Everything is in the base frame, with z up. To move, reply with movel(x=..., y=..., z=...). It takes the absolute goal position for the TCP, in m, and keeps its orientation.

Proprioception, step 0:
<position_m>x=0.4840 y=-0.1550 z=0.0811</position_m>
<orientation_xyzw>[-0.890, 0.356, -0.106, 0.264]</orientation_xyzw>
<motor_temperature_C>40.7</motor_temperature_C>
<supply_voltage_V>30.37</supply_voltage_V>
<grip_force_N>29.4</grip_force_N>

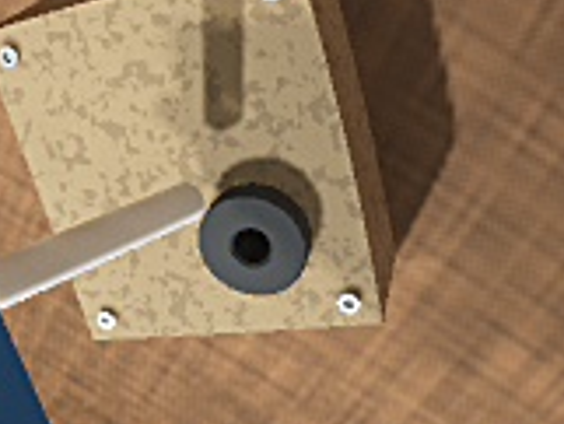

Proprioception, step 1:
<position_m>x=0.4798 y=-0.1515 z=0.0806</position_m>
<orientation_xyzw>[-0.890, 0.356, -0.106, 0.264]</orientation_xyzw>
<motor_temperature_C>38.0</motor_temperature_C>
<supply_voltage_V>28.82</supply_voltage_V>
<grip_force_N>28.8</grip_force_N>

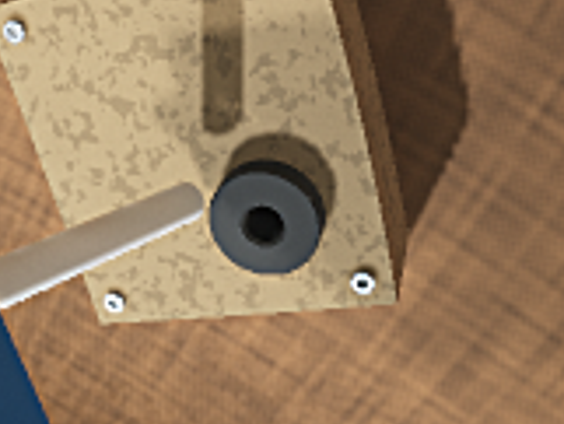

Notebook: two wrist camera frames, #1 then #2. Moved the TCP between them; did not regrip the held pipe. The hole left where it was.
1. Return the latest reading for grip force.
28.8 N

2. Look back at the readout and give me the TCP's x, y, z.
x=0.4798 y=-0.1515 z=0.0806

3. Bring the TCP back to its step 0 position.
movel(x=0.4840, y=-0.1550, z=0.0811)

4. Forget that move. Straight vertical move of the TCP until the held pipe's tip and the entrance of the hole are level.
movel(x=0.4798, y=-0.1515, z=0.0759)
